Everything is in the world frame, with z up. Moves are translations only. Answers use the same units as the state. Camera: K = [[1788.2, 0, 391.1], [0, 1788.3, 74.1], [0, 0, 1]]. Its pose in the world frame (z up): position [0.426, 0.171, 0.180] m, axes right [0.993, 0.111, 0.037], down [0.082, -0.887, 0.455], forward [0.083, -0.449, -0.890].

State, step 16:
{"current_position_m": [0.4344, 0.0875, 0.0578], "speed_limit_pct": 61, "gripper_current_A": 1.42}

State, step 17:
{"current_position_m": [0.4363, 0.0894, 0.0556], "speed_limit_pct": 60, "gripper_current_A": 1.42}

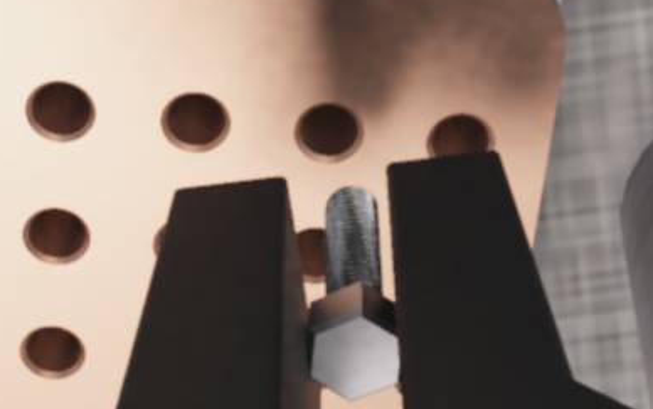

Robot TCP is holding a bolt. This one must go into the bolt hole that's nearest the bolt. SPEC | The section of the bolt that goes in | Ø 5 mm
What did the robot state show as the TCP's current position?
[0.4363, 0.0894, 0.0556]

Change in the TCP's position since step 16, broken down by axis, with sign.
[0.0019, 0.0019, -0.0022]

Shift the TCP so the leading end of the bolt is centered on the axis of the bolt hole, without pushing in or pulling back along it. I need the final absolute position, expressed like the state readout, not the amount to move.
[0.4342, 0.0906, 0.0556]
